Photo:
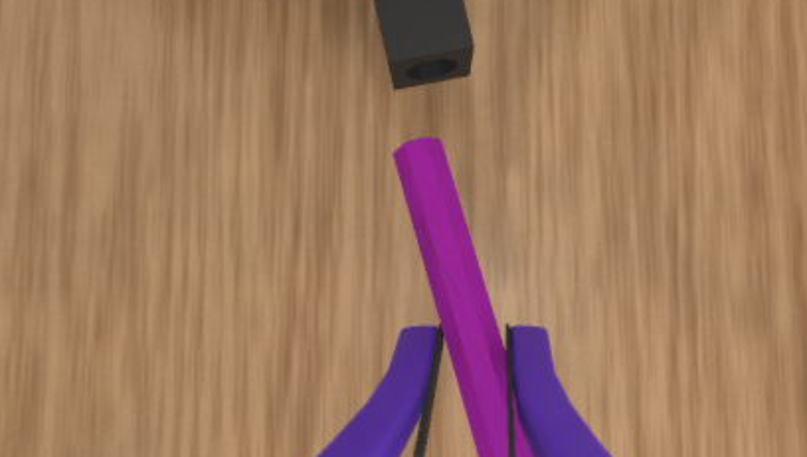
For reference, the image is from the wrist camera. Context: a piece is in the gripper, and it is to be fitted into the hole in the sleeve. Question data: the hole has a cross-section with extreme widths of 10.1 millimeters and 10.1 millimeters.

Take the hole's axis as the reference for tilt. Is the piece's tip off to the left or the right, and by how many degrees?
The left, 4°

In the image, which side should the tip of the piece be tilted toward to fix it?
Right

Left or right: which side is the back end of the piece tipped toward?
Right

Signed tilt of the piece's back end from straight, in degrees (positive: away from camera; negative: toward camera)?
-10°

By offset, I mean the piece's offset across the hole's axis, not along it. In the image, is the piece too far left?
Yes

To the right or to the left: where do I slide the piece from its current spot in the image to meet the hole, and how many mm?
To the right, 6 mm

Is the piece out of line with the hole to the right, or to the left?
left
